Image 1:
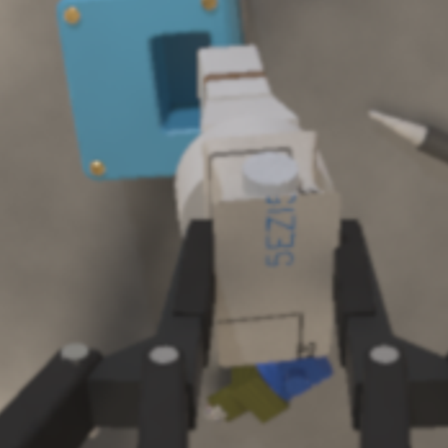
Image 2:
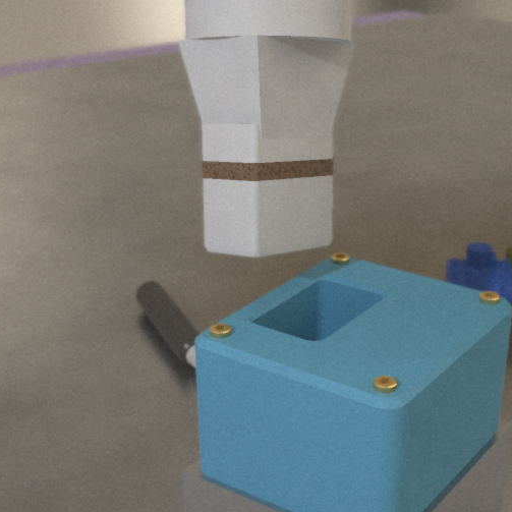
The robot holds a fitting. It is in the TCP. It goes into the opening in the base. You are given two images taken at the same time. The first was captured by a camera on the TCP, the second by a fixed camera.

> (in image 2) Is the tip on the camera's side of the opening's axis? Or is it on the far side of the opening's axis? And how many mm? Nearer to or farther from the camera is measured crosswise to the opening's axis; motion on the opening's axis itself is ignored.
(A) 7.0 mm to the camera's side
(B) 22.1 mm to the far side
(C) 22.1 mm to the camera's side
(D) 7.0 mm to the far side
D
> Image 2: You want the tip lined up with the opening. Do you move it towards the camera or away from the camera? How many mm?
towards, 7.0 mm
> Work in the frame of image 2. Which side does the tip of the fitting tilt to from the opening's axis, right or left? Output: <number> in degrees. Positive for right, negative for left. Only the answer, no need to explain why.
0
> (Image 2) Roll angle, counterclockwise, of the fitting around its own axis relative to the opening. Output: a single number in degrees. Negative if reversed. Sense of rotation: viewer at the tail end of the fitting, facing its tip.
-5
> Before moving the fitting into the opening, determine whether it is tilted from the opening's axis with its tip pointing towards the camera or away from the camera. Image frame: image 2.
towards
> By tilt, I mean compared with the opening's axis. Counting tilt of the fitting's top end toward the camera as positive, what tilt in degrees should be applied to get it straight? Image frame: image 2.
14°
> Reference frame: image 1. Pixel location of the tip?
(227, 88)
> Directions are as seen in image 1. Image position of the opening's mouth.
(185, 83)
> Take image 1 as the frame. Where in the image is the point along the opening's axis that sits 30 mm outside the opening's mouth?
(174, 117)
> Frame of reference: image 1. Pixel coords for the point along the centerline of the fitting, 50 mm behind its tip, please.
(252, 189)
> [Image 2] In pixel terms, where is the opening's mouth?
(319, 305)
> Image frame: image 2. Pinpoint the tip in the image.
(269, 248)
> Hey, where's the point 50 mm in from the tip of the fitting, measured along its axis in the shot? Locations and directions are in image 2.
(268, 23)
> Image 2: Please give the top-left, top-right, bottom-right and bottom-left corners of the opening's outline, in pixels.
(248, 319), (321, 274), (386, 292), (317, 340)
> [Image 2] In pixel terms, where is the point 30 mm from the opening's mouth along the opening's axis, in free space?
(322, 182)
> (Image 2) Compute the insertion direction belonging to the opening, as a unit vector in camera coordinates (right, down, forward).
[-0.01, 0.88, 0.48]
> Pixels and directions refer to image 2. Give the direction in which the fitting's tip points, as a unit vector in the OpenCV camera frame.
[0.00, 0.97, 0.25]
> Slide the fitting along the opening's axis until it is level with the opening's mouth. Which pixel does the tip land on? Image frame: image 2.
(270, 292)
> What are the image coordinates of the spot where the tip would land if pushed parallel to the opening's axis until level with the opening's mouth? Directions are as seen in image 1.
(229, 76)
